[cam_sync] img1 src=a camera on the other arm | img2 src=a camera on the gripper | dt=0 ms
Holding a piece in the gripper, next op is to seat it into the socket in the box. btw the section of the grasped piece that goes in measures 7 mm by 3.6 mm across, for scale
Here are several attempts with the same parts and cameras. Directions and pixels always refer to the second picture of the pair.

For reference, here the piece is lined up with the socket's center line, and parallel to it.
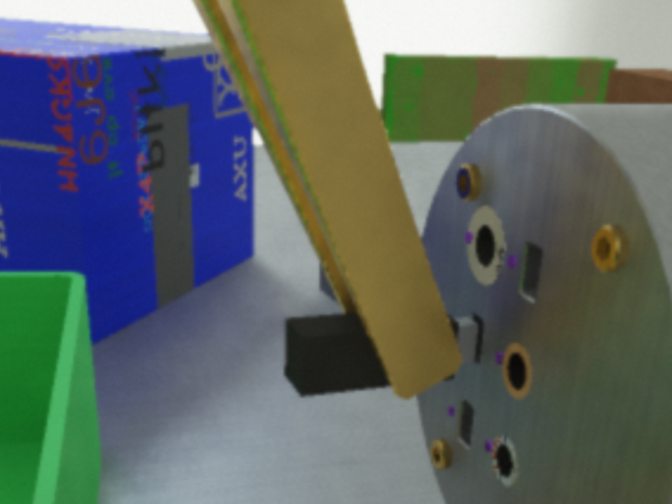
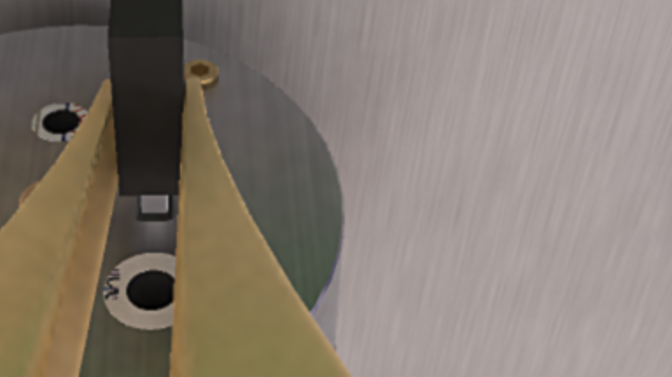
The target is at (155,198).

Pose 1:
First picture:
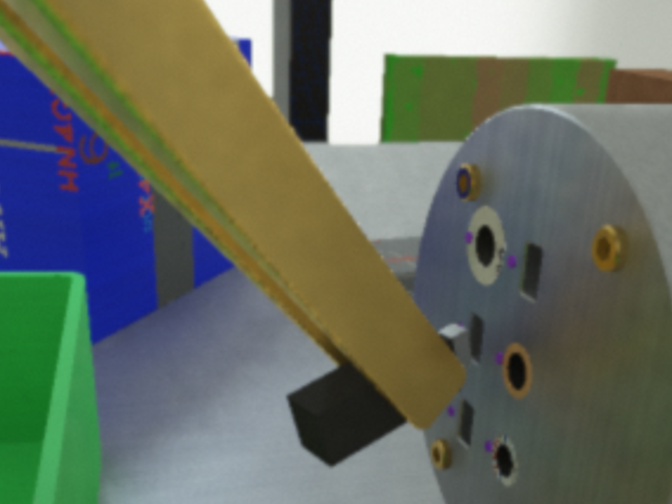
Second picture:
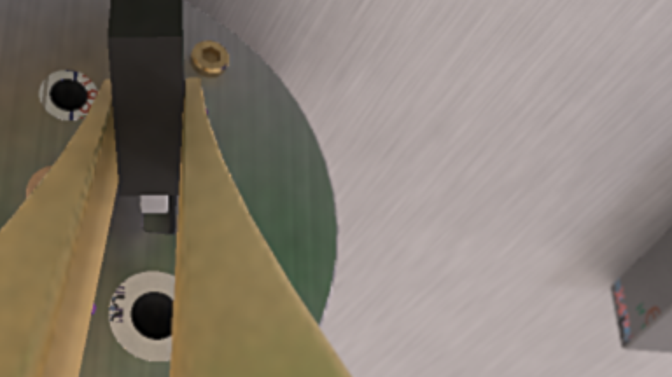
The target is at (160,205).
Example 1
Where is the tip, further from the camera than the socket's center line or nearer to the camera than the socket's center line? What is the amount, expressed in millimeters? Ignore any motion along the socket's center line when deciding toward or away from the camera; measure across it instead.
nearer, 0.5 mm

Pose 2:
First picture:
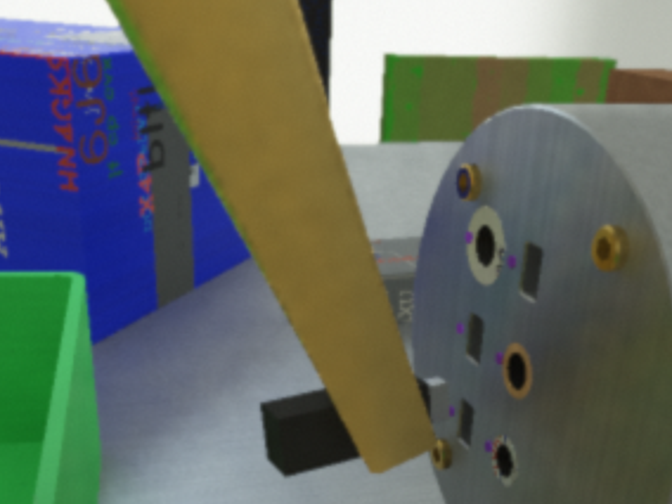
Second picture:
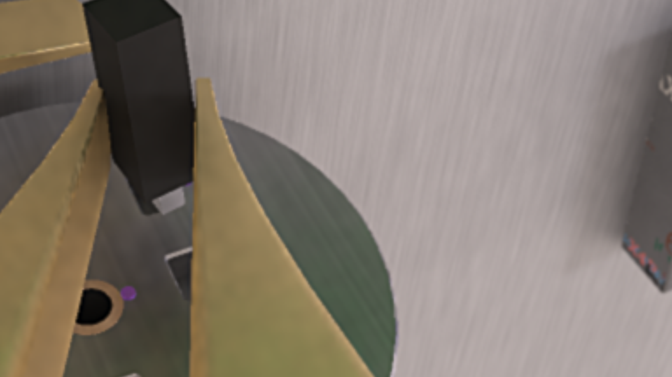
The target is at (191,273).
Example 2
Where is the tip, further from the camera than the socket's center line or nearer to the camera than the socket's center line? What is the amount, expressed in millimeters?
further, 10.0 mm
